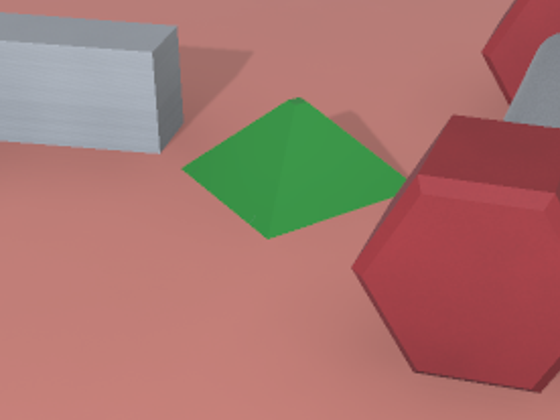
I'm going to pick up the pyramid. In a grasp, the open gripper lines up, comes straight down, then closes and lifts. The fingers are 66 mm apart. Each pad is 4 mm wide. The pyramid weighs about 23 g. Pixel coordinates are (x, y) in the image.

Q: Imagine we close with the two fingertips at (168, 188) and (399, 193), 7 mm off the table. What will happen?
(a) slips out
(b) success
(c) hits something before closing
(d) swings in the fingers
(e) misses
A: a
